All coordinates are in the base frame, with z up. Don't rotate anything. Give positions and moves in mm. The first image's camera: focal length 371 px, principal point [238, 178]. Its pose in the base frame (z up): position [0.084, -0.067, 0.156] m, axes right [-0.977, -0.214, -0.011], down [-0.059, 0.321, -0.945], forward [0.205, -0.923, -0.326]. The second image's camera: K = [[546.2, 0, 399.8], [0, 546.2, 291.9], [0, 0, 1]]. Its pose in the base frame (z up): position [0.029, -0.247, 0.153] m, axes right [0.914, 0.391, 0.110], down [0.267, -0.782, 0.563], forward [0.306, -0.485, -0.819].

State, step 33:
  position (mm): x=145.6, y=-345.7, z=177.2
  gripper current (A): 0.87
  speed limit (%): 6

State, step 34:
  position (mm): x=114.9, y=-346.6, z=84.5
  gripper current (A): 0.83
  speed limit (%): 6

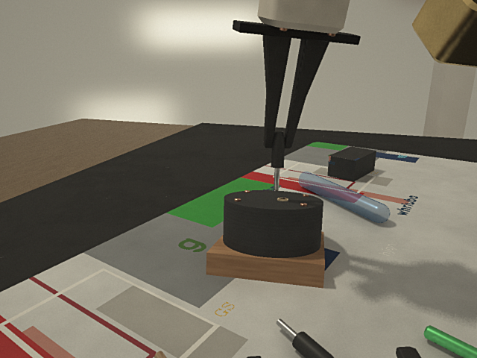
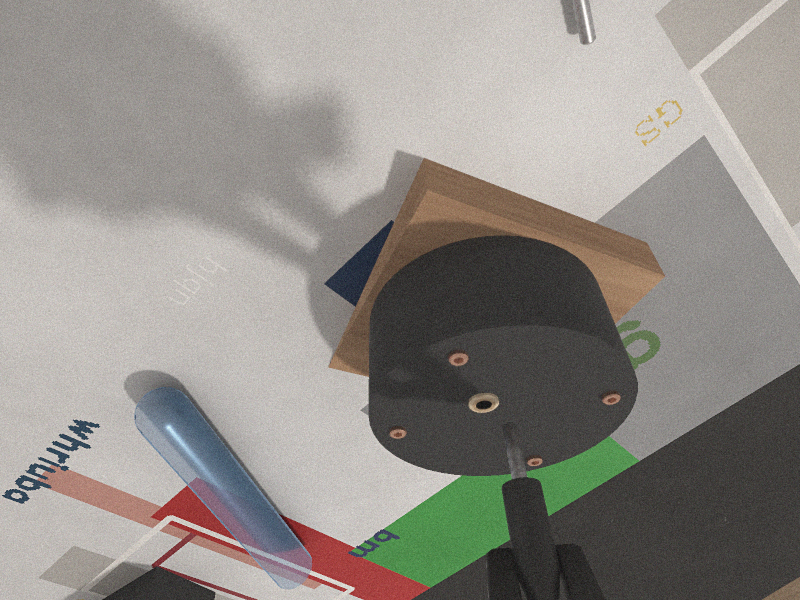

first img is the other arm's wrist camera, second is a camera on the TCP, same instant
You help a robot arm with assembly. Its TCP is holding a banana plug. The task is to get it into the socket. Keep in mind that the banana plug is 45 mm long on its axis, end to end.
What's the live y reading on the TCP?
-346.6 mm
